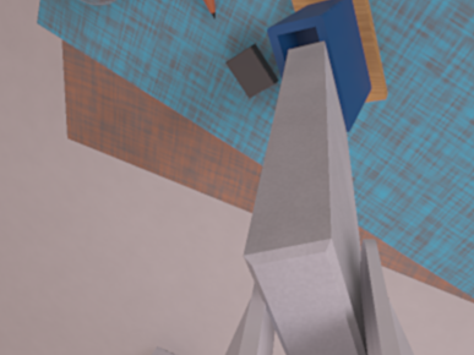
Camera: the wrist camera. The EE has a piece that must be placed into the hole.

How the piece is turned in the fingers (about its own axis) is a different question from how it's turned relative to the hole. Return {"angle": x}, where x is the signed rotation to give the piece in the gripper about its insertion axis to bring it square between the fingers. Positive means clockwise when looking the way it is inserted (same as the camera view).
{"angle": 14}
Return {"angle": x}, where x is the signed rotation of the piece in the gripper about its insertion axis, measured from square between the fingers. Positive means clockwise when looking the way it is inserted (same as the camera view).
{"angle": -14}
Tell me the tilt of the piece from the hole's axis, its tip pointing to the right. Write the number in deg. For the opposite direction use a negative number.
-16
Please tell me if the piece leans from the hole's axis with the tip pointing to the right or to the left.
left
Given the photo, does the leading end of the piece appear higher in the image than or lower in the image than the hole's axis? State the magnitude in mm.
0 mm
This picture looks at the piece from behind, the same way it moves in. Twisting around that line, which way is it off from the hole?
Clockwise.
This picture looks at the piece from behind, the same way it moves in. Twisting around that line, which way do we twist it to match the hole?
Counterclockwise.
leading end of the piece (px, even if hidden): [319, 92]
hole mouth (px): [310, 81]
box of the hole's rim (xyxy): [276, 26, 341, 130]
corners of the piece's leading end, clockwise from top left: [292, 51], [321, 44], [343, 130], [316, 136]
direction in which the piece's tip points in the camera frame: [0.00, -0.48, 0.88]
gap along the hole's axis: 12 mm
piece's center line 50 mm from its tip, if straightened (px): [280, 141]
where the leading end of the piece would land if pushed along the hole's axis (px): [326, 83]
